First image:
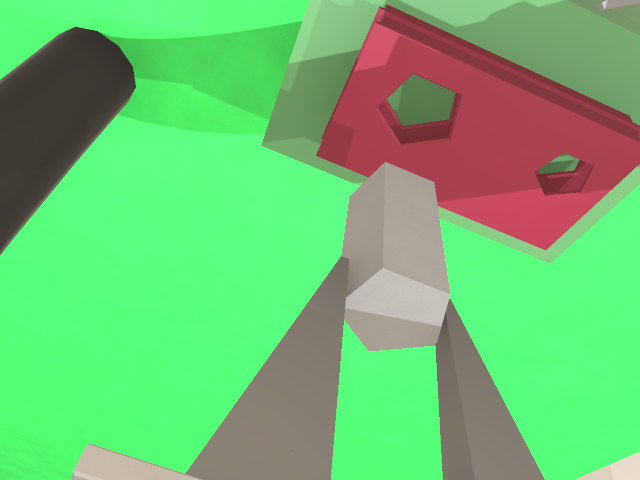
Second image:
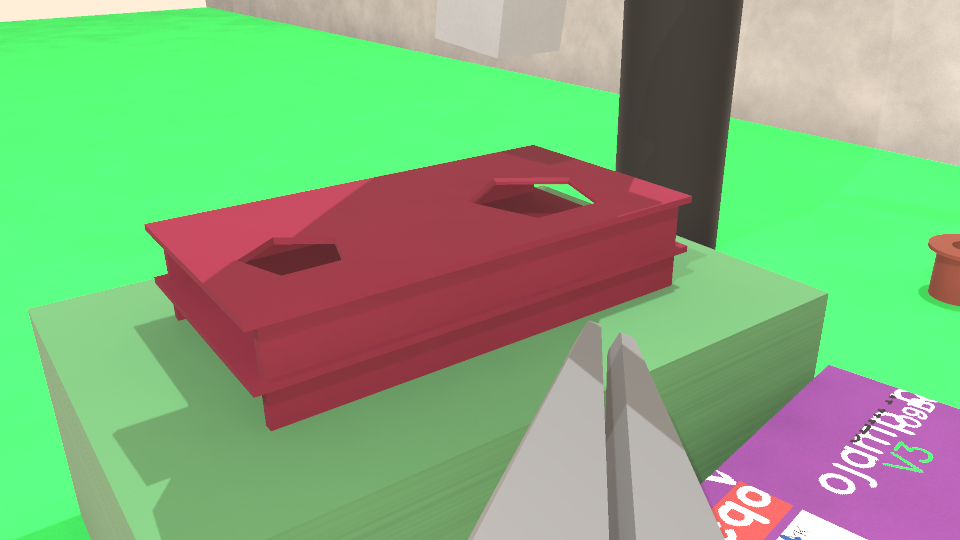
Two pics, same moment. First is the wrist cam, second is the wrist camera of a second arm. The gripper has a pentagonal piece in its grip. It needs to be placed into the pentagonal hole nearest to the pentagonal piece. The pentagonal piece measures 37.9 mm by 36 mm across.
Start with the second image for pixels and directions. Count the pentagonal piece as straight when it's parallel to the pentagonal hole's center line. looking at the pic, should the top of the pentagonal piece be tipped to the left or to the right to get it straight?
left

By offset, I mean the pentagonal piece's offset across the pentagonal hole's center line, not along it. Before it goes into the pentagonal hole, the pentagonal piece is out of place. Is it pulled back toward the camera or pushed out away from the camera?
Pushed out

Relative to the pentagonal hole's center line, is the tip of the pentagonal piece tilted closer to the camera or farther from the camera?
Farther

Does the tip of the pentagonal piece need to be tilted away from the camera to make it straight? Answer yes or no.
no
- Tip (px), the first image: (393, 201)
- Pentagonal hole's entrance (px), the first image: (419, 113)
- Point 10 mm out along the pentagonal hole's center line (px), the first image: (418, 125)
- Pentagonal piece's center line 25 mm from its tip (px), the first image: (393, 232)
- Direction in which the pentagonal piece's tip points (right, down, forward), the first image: [0.12, -0.57, 0.81]
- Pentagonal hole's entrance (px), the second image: (534, 194)
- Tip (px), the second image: (497, 38)
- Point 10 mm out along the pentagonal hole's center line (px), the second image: (534, 163)
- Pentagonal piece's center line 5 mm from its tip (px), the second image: (499, 22)
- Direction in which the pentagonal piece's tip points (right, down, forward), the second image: [-0.10, 0.84, 0.53]
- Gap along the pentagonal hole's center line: 45.3 mm
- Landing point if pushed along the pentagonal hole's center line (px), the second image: (497, 179)
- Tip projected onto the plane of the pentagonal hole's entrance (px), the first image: (400, 144)
